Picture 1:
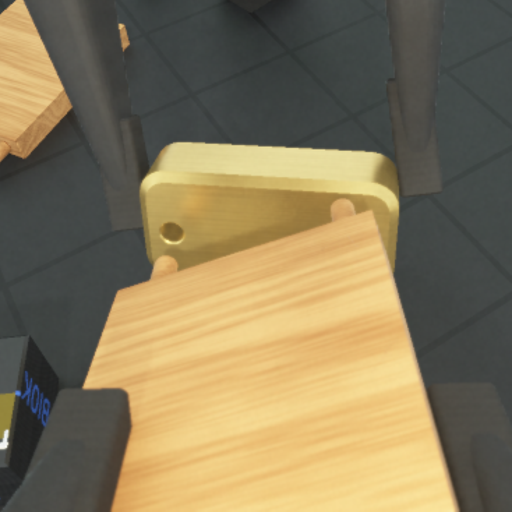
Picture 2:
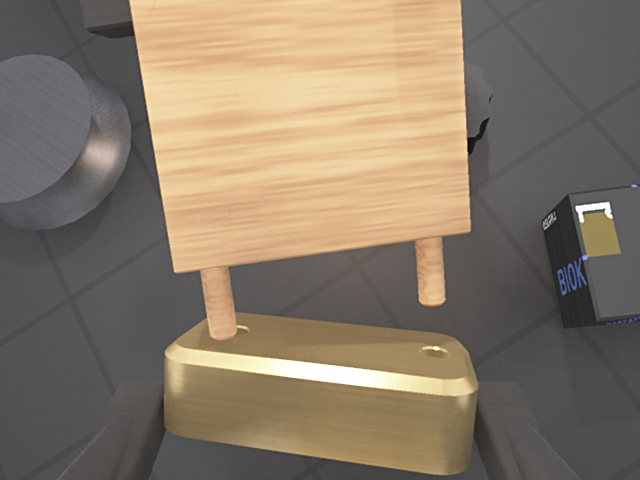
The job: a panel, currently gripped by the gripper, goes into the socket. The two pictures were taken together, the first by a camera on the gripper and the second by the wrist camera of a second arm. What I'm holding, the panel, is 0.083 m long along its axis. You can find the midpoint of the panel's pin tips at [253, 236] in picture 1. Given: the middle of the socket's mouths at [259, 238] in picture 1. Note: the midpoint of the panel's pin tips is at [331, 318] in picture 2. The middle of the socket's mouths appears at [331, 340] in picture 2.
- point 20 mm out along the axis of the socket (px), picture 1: [243, 294]
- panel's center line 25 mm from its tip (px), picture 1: [249, 302]
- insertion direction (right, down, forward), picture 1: [0.12, -0.49, 0.87]
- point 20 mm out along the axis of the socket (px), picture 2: [337, 241]
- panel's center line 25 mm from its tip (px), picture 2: [317, 187]
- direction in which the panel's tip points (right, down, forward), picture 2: [0.10, 0.97, 0.20]
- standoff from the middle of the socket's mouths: 5.8 mm
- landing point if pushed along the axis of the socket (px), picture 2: [329, 348]
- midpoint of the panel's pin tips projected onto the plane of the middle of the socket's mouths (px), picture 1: [257, 221]
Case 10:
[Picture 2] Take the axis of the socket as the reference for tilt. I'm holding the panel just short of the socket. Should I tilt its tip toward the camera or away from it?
Toward the camera.
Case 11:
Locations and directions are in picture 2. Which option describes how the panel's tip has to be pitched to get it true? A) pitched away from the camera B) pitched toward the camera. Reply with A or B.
B
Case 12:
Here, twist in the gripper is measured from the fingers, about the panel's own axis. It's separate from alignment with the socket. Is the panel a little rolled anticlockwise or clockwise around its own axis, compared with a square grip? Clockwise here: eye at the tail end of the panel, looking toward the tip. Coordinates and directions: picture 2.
anticlockwise
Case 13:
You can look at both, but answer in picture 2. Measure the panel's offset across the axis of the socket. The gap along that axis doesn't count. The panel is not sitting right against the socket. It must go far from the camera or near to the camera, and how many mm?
Far from the camera, by 4.5 mm.
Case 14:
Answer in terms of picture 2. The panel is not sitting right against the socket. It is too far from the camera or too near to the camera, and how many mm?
Too near to the camera, by 4.5 mm.
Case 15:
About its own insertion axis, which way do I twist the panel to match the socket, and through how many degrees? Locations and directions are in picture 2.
Clockwise, through 19.4 degrees.
